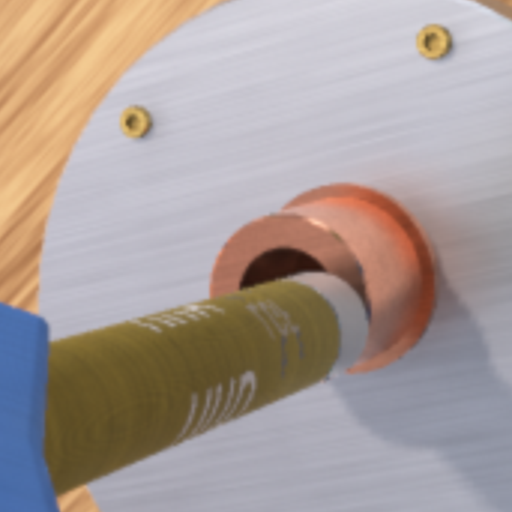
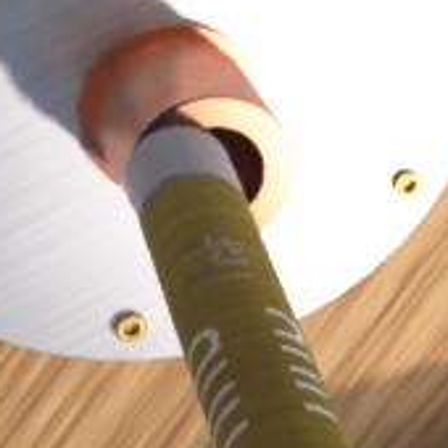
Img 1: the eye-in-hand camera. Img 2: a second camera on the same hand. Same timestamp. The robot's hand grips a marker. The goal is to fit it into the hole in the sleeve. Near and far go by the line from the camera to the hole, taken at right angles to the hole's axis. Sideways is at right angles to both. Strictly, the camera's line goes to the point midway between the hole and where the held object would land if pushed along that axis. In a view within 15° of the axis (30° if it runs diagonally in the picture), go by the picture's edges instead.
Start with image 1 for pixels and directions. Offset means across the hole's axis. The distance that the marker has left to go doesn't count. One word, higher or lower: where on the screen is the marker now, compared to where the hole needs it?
lower
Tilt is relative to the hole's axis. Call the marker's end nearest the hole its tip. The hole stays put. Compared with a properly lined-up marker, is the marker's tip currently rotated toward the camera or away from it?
The tip is rotated 6° away from the camera.
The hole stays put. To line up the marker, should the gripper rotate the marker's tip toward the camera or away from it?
Rotate the tip 6° toward the camera.
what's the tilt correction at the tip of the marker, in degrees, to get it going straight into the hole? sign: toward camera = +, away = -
+6°
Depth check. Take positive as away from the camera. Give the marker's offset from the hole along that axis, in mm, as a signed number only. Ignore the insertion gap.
-4
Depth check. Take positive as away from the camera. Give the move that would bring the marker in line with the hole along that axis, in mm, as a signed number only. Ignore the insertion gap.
+4
